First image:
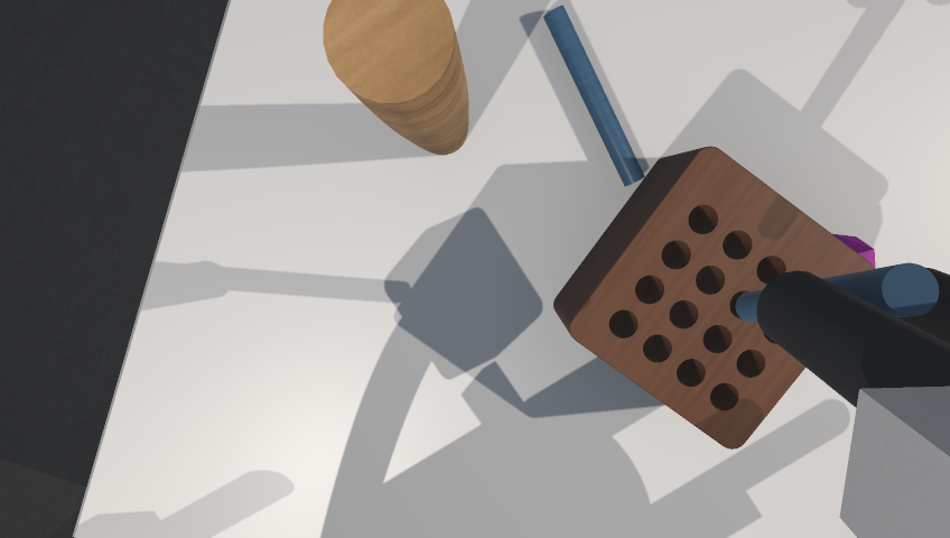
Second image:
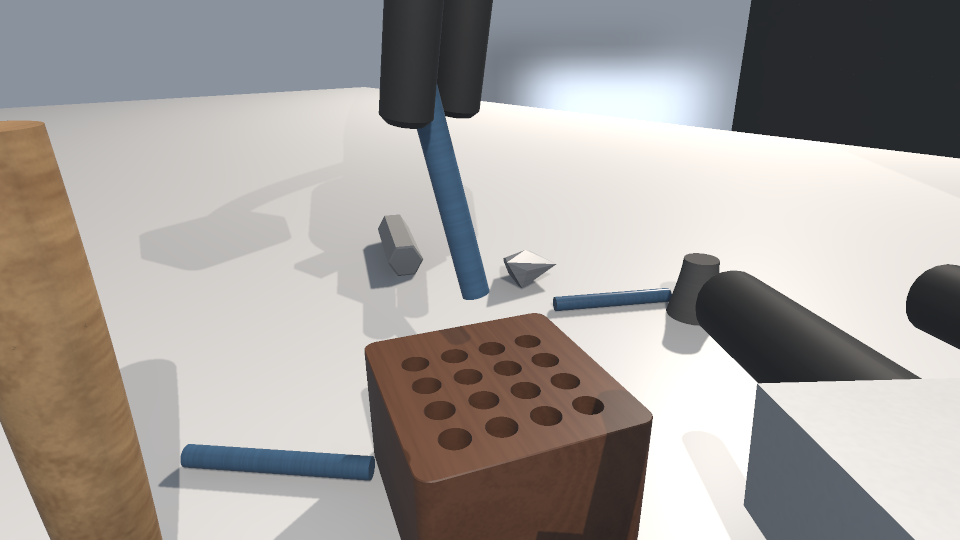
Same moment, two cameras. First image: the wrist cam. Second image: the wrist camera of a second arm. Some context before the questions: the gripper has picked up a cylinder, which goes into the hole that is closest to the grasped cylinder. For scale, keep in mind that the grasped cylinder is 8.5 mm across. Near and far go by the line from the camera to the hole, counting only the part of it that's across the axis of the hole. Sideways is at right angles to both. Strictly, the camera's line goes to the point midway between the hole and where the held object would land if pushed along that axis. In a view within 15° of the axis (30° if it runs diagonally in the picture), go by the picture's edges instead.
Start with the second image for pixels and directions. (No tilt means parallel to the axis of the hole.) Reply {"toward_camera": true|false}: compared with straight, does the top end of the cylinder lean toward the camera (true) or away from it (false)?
{"toward_camera": false}
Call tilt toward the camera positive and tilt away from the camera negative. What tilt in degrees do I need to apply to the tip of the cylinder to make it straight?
-2.7°
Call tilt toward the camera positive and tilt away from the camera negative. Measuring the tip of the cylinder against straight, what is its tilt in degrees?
+2.7°
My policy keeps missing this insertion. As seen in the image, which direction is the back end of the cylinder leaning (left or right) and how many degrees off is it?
Left, 13.0 degrees
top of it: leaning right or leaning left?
left
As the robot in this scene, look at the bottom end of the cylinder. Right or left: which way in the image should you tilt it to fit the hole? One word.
left
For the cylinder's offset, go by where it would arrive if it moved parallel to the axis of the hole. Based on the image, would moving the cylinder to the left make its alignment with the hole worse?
No
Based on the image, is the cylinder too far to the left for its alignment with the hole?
No
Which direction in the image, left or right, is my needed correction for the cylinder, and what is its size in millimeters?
Left, 2.9 mm
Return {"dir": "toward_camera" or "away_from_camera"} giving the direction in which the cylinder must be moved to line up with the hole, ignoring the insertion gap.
{"dir": "away_from_camera"}
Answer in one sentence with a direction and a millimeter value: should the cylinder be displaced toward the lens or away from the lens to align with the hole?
It should be displaced 1.9 mm away from the lens.
